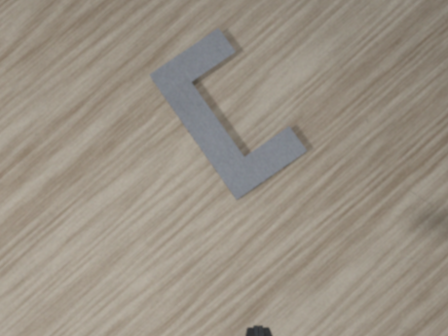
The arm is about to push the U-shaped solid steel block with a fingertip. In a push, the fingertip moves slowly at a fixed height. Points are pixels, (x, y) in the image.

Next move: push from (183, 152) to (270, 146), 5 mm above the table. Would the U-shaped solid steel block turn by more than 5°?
Yes.
